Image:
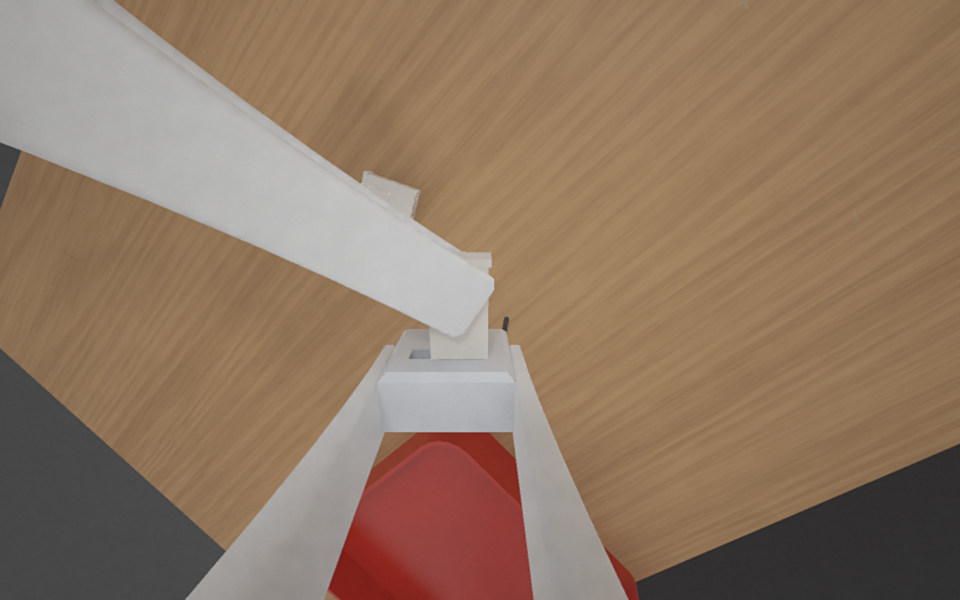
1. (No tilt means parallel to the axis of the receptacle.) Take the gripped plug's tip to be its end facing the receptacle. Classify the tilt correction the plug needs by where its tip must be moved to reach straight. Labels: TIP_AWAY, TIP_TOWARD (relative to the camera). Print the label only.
TIP_TOWARD
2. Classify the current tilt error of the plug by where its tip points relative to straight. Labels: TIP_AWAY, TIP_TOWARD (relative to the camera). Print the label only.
TIP_AWAY
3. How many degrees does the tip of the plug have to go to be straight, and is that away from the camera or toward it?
6°, toward the camera
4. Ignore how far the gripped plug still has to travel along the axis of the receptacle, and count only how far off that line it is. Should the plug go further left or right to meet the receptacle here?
left
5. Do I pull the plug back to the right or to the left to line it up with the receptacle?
left
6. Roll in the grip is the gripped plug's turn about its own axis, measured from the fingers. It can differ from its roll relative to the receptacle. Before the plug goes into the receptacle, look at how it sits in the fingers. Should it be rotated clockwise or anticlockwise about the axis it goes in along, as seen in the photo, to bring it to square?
It should be rotated anticlockwise.
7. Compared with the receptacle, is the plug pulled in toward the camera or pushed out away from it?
Pulled in
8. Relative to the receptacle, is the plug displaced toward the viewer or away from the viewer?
Toward the viewer
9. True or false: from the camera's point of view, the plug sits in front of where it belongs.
True
